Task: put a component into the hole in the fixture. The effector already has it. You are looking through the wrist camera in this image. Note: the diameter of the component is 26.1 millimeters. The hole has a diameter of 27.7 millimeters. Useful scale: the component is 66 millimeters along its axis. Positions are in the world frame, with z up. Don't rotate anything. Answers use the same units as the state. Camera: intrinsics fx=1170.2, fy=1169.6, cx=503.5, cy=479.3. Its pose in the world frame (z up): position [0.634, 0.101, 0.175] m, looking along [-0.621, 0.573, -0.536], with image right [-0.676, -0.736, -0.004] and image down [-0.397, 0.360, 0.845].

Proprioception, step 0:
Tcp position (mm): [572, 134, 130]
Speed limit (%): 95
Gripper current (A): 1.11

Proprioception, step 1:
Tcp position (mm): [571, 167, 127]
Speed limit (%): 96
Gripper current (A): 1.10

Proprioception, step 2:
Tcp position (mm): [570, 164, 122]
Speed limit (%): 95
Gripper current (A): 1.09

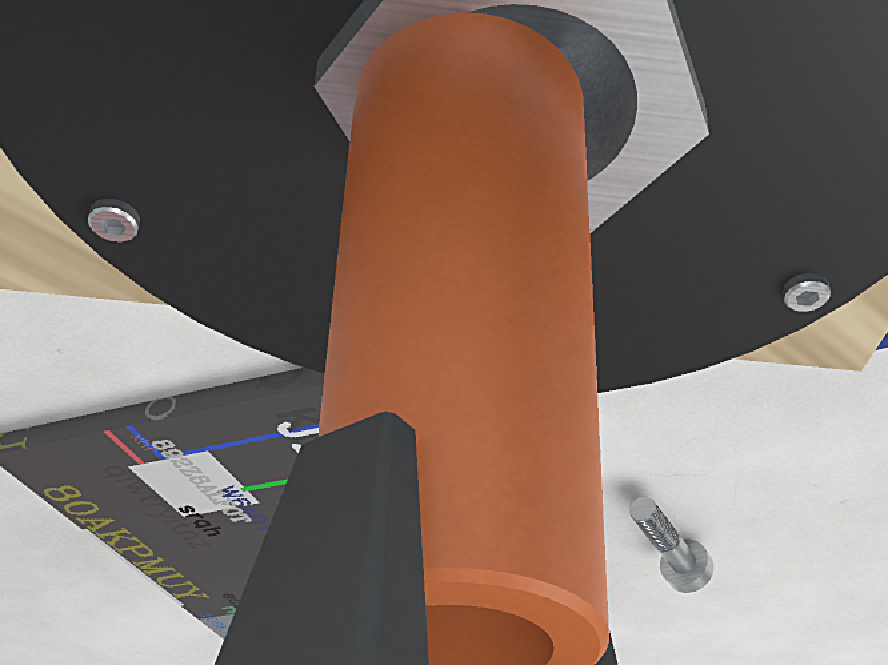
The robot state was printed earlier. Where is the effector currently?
[570, 164, 122]

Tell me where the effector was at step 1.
[571, 167, 127]

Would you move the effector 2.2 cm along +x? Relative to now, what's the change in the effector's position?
[22, 0, 0]

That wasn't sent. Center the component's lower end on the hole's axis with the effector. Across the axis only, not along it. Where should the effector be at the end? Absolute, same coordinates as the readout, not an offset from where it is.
[567, 160, 122]
